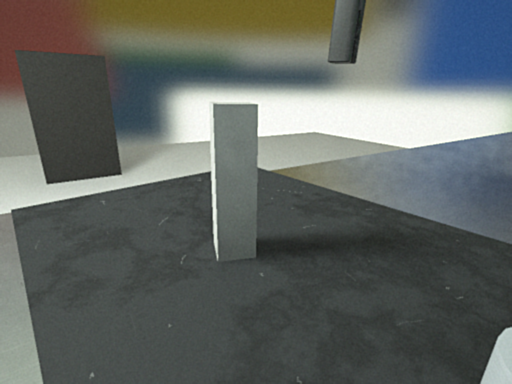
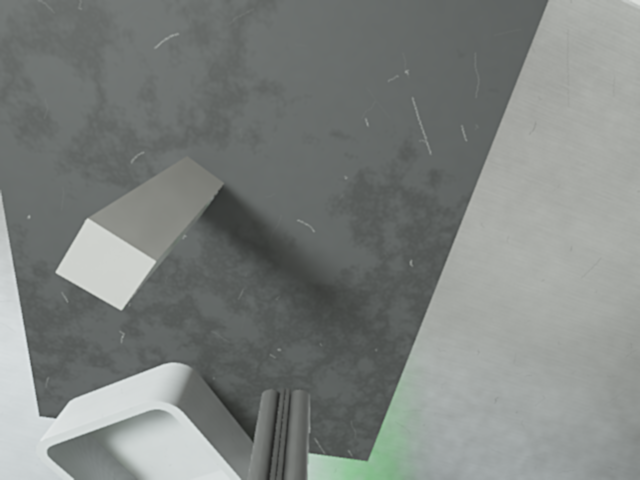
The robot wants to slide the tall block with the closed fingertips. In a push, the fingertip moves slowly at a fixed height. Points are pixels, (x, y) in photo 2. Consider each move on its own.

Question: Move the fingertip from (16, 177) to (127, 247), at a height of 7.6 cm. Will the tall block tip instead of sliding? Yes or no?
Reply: Yes

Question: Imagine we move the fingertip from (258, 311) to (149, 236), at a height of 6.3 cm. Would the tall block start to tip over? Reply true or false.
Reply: true
